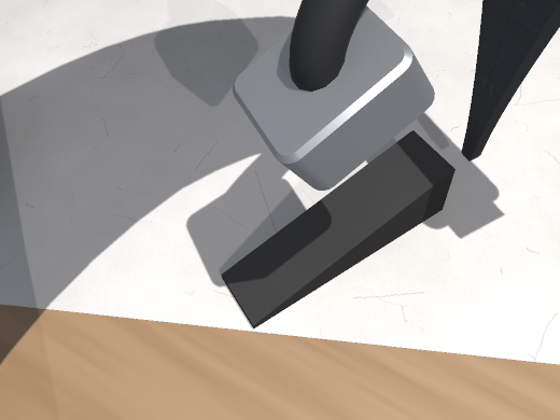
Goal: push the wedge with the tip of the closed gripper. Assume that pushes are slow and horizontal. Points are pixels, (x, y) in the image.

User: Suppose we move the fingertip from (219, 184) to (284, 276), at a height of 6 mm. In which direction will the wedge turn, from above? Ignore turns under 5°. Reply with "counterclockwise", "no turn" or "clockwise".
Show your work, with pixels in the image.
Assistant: In the image, it goes mostly down.
The center of mass is at (362, 214). Projected to the push's height, it's at (362, 220).
The push's line passes left of the center of mass.
Pushing down, left of the center of mass, turns it counterclockwise.
Answer: counterclockwise
